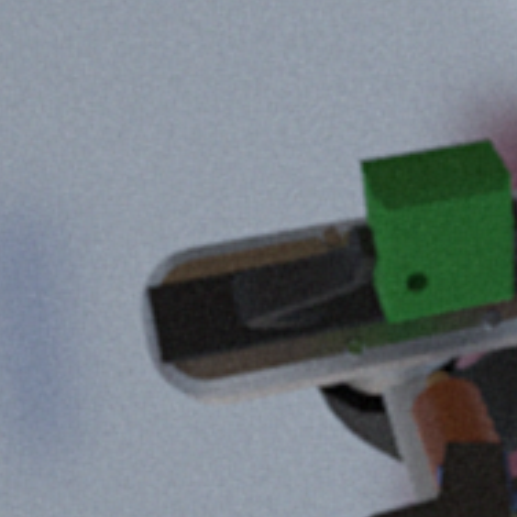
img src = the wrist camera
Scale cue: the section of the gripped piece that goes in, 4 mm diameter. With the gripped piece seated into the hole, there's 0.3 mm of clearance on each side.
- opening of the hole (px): (417, 282)
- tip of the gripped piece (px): (436, 380)
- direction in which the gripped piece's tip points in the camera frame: [-0.28, -0.62, 0.74]
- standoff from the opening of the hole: 24.9 mm
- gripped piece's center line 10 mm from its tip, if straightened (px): (451, 419)
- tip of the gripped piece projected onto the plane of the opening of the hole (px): (404, 295)
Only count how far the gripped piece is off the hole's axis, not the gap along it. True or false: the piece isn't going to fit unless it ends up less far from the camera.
True
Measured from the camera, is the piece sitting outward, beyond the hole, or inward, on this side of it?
Outward
